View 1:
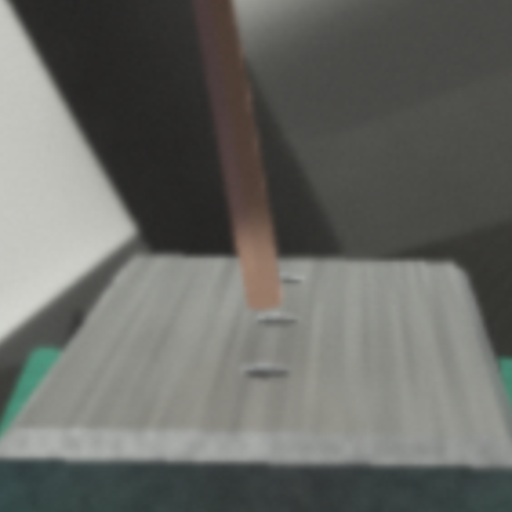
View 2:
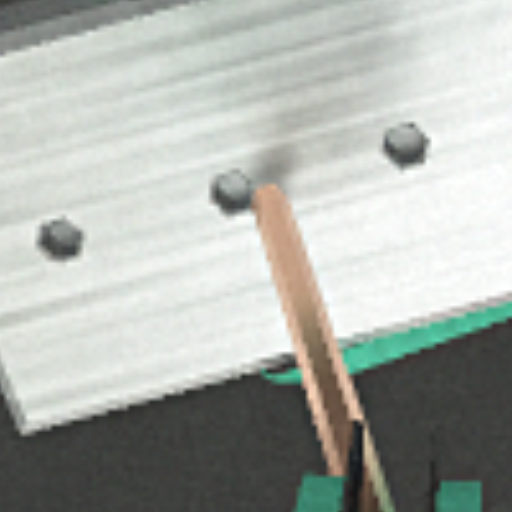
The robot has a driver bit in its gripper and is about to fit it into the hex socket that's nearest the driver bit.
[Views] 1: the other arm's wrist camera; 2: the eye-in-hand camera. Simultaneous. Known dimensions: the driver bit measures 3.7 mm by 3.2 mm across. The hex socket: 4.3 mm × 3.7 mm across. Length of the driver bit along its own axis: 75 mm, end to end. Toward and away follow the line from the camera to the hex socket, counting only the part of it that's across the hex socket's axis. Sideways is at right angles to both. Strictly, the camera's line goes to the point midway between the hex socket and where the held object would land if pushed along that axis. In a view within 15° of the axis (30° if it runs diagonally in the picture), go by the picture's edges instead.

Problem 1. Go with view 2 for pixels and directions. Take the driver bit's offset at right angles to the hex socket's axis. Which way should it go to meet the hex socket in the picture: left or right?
Left
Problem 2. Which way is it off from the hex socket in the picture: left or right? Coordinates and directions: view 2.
Right
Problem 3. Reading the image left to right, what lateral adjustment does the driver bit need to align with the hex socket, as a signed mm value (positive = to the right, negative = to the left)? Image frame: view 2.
-3.5 mm
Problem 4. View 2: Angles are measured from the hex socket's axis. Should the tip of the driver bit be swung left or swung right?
It should be swung right.
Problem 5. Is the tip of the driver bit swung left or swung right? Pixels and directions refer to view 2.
It's swung left.
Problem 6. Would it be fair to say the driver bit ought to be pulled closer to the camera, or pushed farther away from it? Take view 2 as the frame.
pushed
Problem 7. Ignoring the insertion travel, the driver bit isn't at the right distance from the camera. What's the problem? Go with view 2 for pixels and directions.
It's too close to the camera.
